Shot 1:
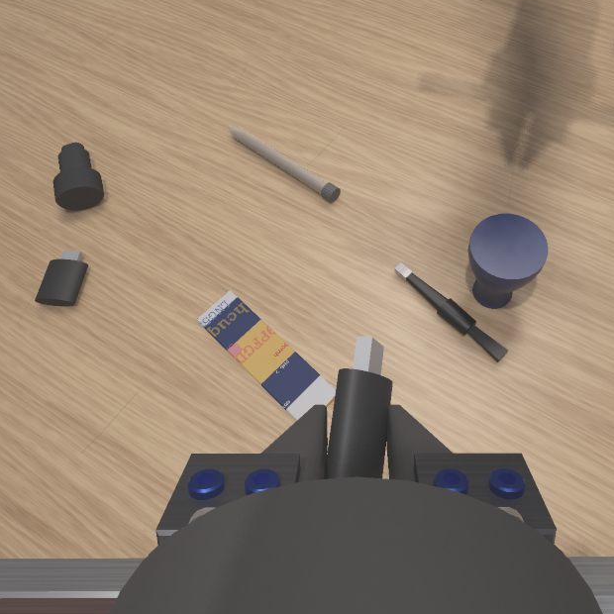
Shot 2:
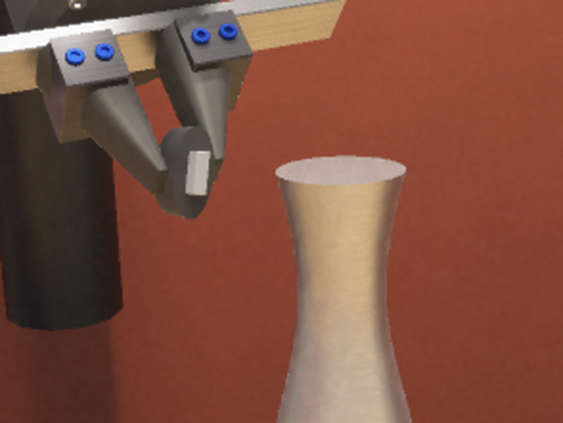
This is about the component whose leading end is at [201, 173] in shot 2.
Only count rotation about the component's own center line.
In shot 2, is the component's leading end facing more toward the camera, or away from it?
Toward
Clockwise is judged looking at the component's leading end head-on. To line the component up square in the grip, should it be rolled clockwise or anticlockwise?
Anticlockwise
